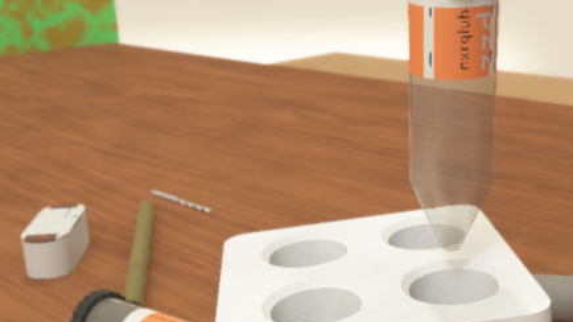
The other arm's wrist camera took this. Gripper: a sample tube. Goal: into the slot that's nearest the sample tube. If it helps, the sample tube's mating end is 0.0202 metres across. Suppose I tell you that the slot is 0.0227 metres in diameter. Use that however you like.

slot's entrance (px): [453, 280]
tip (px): [450, 246]
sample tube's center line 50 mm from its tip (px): [452, 49]
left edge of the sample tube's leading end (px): [440, 246]
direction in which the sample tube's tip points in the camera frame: [0.02, 0.93, 0.37]
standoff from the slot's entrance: 7.8 mm
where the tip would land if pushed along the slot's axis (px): [452, 275]
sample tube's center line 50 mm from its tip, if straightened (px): [436, 48]
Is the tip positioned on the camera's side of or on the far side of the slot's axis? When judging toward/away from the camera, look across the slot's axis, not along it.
far side
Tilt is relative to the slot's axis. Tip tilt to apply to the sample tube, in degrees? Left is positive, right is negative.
-4.3°
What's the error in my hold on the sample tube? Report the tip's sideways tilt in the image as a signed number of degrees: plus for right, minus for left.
-4.3°
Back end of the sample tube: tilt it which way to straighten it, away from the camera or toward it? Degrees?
Away from the camera, 3.0°
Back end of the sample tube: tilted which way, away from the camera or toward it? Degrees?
Toward the camera, 3.0°
